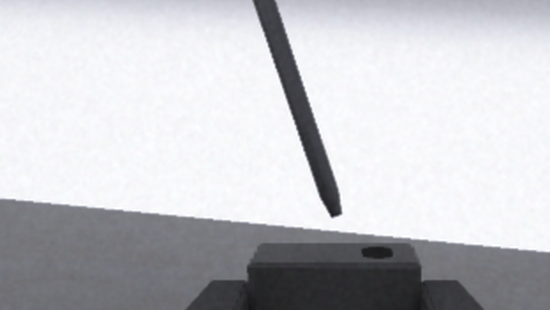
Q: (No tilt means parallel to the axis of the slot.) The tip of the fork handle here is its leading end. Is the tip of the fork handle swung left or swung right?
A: It's swung right.

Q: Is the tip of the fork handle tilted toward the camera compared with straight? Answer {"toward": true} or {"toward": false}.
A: {"toward": true}

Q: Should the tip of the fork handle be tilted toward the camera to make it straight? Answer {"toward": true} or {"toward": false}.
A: {"toward": false}

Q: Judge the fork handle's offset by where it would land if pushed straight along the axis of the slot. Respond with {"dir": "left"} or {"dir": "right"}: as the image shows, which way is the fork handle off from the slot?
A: {"dir": "left"}

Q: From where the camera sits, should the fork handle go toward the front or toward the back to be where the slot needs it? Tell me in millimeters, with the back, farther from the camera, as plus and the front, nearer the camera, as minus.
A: -2.4 mm
